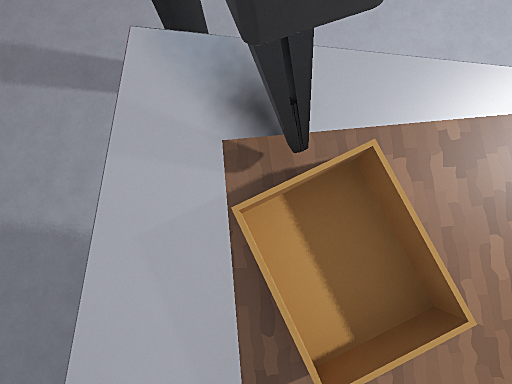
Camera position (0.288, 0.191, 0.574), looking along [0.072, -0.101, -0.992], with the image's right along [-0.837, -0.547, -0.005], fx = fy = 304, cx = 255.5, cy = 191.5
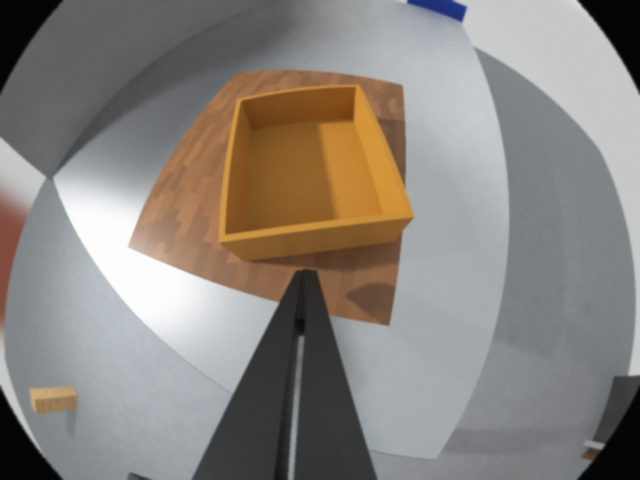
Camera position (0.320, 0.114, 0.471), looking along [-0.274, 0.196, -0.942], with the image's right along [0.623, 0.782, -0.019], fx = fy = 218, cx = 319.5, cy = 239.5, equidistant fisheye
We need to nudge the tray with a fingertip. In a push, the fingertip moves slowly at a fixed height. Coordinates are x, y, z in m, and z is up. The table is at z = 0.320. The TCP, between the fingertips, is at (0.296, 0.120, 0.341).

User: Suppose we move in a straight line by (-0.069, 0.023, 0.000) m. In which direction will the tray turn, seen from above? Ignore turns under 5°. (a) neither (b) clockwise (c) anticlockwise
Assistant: b

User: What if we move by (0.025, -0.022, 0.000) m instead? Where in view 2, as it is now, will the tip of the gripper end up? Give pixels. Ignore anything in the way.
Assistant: (303, 334)
